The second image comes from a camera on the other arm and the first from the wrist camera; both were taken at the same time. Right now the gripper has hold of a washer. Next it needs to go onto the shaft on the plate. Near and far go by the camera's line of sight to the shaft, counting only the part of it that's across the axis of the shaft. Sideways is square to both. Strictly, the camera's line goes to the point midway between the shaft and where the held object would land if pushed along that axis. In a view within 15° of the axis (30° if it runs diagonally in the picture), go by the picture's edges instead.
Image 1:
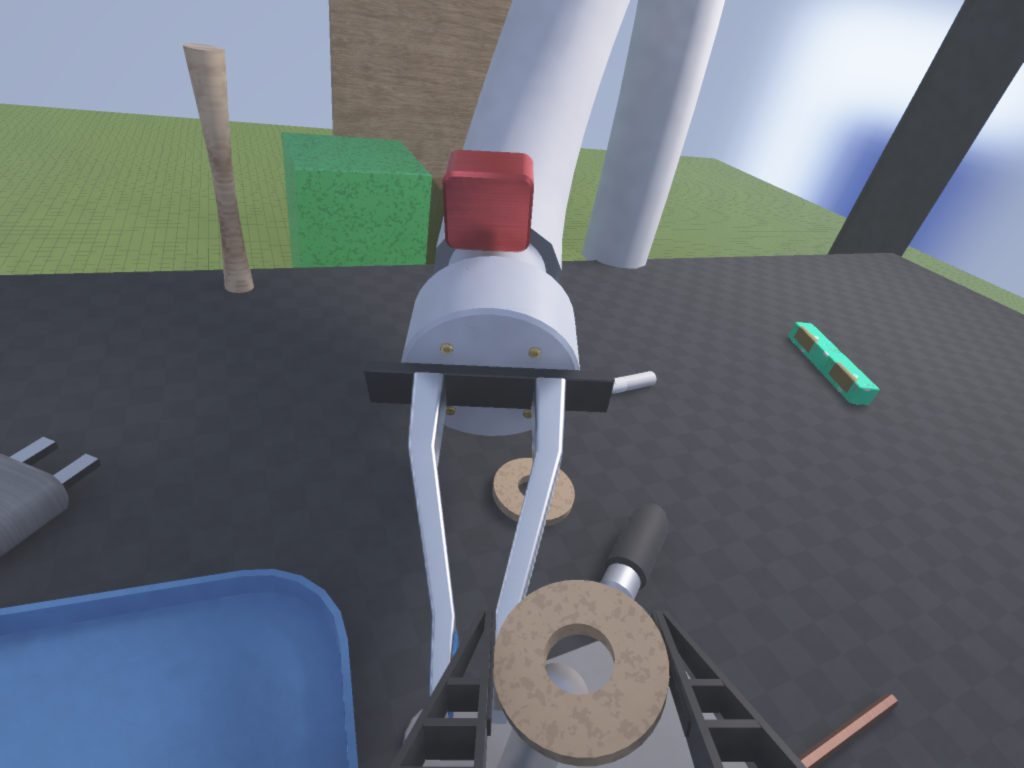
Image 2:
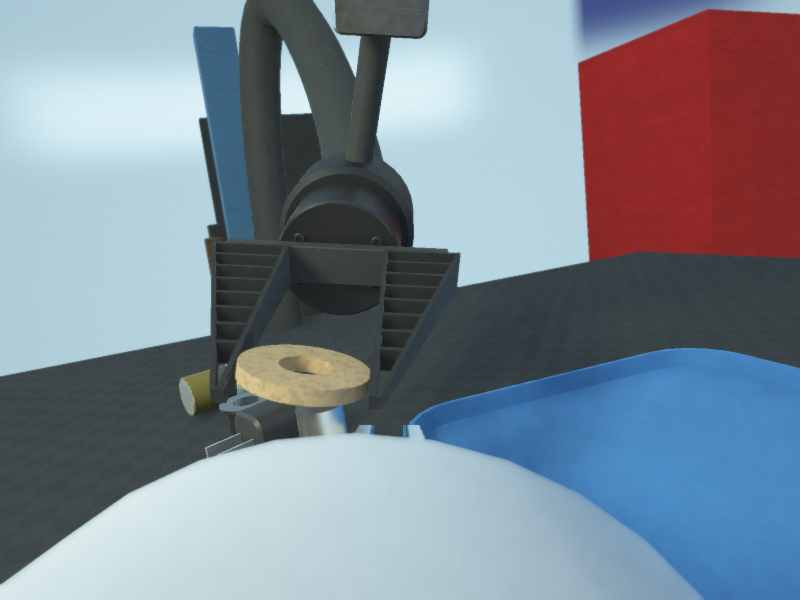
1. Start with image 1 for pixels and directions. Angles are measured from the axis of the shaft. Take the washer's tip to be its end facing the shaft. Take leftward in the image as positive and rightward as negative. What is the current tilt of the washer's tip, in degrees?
-14°

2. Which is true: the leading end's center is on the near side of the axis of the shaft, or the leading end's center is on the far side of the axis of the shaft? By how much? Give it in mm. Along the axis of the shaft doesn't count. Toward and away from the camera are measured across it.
3 mm to the far side

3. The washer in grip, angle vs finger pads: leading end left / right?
right

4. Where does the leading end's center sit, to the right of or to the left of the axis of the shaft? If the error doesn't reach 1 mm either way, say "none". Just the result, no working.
right

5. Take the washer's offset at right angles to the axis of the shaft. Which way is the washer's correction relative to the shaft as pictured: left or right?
Left

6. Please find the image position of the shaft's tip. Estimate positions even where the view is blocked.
(559, 693)

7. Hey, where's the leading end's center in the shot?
(579, 667)

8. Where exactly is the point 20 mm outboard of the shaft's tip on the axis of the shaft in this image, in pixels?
(578, 652)

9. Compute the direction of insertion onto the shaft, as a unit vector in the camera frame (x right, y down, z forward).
[-0.16, 0.80, 0.58]

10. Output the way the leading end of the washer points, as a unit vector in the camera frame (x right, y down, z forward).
[0.12, 0.80, 0.59]

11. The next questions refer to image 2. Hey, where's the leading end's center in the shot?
(303, 380)

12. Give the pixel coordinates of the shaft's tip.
(319, 404)

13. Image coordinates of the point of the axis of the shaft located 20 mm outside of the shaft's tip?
(309, 342)

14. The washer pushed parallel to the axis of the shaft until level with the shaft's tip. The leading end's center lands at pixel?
(308, 408)

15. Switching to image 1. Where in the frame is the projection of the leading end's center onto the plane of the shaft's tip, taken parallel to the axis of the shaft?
(571, 685)
